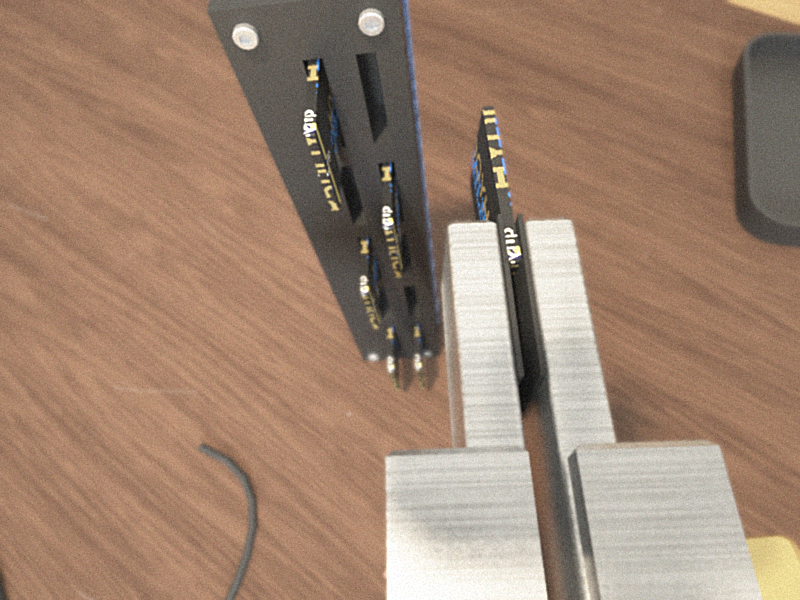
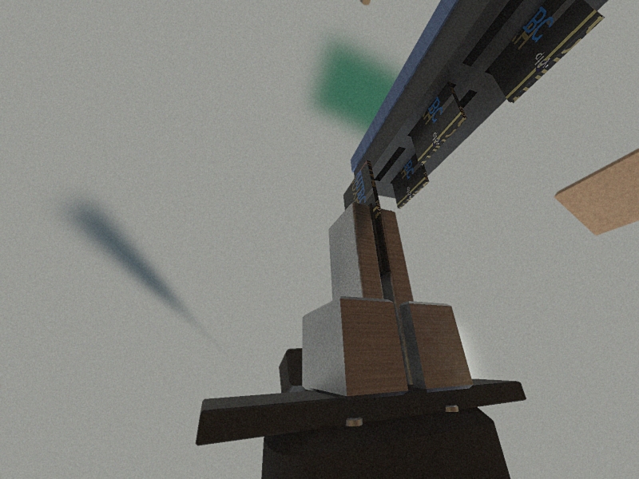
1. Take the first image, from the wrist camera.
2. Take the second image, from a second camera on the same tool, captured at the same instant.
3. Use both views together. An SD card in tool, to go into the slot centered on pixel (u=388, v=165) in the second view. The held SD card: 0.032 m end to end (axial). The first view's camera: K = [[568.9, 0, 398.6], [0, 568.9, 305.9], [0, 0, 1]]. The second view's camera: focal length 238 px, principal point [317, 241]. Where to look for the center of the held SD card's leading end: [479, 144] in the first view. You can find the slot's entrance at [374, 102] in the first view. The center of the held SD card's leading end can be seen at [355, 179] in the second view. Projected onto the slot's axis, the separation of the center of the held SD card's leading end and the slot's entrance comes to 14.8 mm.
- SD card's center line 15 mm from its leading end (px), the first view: [490, 208]
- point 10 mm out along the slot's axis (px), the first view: [375, 137]
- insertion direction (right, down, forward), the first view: [-0.03, -0.89, 0.45]
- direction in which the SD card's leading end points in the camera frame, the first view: [-0.09, -0.94, 0.34]
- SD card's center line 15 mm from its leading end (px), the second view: [359, 200]
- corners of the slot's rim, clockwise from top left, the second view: [399, 146], [406, 148], [379, 181], [373, 180]
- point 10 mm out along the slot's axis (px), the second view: [391, 179]
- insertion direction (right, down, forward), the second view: [-0.03, -0.89, 0.45]
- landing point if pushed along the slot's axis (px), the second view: [353, 157]
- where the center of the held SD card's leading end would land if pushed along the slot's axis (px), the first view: [473, 92]
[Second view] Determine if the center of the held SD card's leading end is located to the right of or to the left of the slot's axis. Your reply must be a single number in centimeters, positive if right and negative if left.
-1.77
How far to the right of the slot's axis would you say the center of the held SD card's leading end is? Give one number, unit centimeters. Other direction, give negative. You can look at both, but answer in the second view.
-1.77
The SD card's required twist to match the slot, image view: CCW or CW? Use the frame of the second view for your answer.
CCW
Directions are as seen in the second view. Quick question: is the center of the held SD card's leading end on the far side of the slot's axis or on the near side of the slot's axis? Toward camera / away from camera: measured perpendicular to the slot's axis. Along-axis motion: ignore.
near side
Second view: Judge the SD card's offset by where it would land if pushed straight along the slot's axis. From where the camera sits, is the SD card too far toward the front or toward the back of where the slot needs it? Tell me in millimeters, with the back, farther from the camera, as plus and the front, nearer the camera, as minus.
-12.5 mm
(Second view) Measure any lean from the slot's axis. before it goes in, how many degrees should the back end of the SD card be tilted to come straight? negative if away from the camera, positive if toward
-7.5°
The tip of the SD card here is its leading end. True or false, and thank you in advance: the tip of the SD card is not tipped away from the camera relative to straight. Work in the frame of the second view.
False
